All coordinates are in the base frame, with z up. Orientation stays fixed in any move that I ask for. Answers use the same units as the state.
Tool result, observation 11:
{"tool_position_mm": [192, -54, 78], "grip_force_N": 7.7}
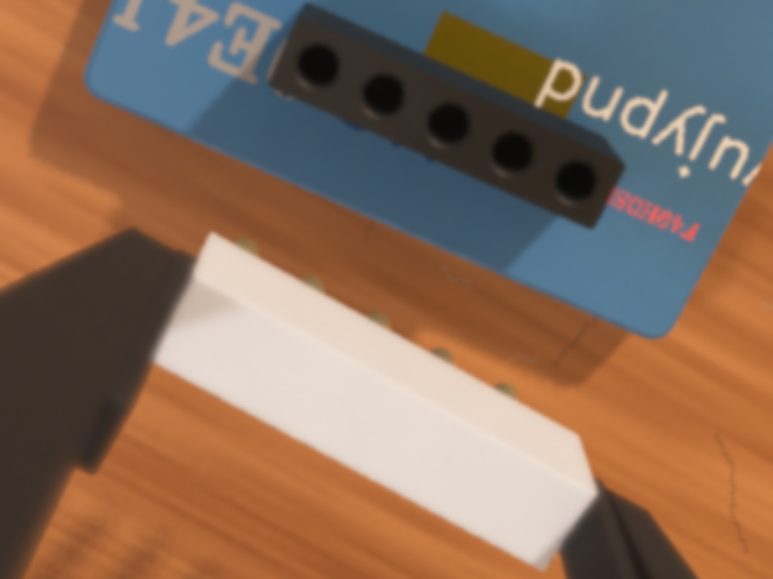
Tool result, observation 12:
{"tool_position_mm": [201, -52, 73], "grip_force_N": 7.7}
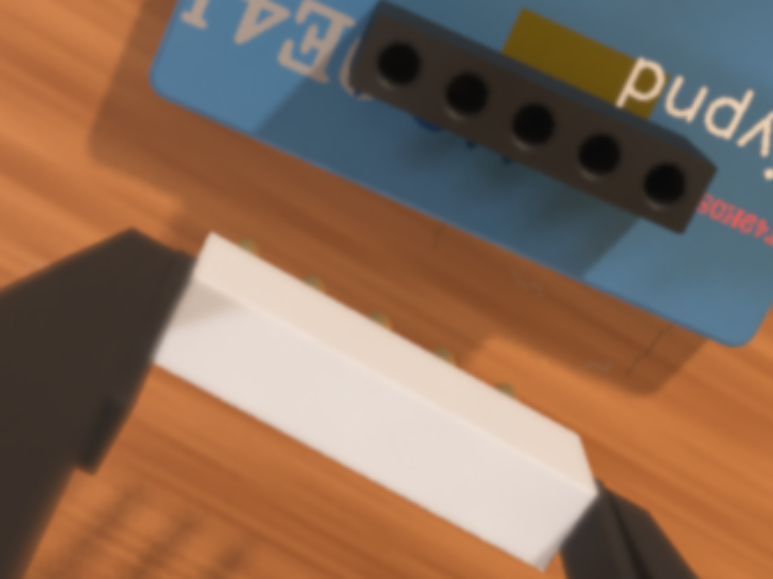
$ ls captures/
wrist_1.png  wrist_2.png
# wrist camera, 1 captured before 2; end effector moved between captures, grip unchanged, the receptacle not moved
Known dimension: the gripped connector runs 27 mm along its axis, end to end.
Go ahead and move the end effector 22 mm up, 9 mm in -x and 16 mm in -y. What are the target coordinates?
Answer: [192, -68, 95]
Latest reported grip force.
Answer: 7.7 N
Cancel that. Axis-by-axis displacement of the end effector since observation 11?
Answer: [9, 2, -5]
